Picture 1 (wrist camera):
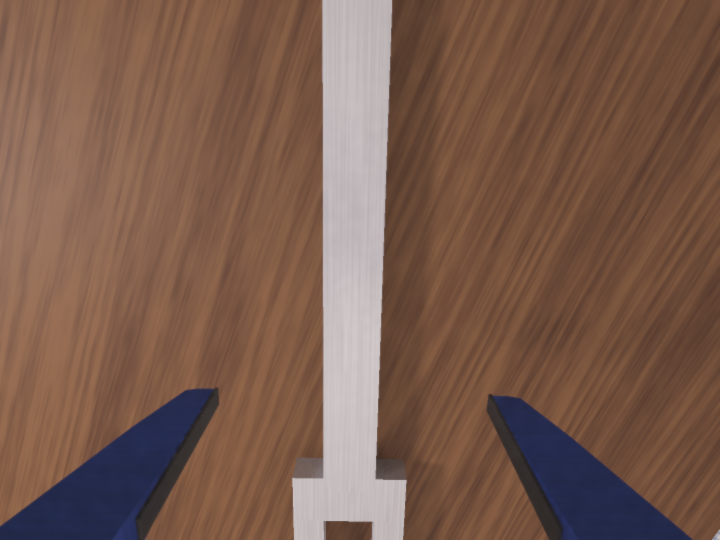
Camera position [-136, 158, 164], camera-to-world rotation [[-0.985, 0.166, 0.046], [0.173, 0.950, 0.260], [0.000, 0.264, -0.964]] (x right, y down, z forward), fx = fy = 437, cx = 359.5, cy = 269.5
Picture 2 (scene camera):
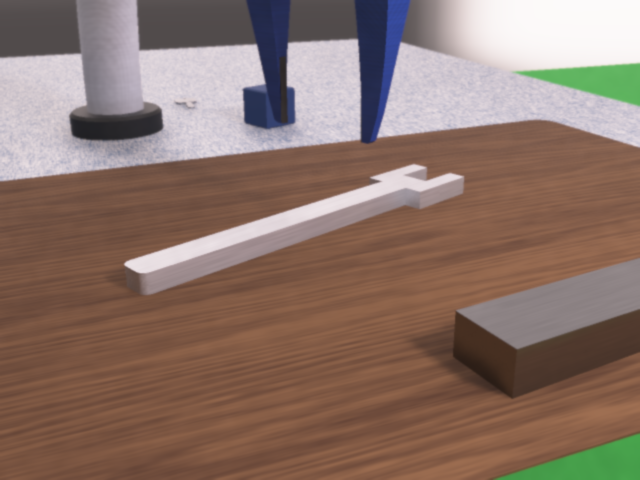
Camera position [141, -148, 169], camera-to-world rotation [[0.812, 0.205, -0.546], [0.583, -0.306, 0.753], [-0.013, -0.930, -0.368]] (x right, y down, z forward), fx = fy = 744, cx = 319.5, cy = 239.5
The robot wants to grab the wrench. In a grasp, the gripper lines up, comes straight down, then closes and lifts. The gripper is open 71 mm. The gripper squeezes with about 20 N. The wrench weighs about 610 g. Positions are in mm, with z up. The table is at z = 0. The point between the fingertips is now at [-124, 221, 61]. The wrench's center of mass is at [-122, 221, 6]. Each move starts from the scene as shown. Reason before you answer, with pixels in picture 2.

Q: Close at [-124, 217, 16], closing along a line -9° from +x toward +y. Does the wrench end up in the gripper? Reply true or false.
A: Open fingertips: [282, 190] and [360, 214]
Their height above the table: 16 mm
Way in: clear.
Between the pads: nothing. They close 4 mm short of it.
Answer: false

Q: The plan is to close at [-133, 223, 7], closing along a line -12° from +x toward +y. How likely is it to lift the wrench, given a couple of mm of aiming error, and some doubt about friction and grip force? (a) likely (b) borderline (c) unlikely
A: Open fingertips: [279, 199] and [352, 224]
Their height above the table: 7 mm
Way in: clear.
The fingers overlap it by 6 mm from their tips.
Width at the pads: 20 mm
Once gripped, the pads press on it head-on.
Weight: about 610 g
Center of mass: [324, 215], 0 mm horizontally from the middle of where it's gripped
The pads can hold that.
Answer: a

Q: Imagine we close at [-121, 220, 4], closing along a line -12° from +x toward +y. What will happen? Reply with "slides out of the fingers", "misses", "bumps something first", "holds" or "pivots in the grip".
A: Open fingertips: [290, 207] and [365, 234]
Their height above the table: 4 mm
Way in: clear.
The fingers overlap it by 9 mm from their tips.
Width at the pads: 21 mm
Once gripped, the pads press on it head-on.
Weight: about 610 g
Center of mass: [324, 215], 1 mm horizontally from the middle of where it's gripped
The pads can hold that.
Answer: holds

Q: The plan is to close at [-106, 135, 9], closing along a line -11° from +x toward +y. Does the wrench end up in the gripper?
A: Open fingertips: [220, 244] and [302, 280]
Their height above the table: 9 mm
Way in: a finger hits the wrench at [223, 237].
Answer: No.

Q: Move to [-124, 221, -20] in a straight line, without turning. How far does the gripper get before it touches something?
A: Path of the gripper's tip: [322, 132] to [323, 253]
Height above the table: 61 mm to -20 mm
After 62 mm, a finger hits the table at [285, 213].
Answer: About 62 mm

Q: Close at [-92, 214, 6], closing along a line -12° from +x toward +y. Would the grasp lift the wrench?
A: Open fingertips: [320, 214] and [402, 243]
Their height above the table: 6 mm
Way in: a finger hits the wrench at [322, 204].
Answer: No.
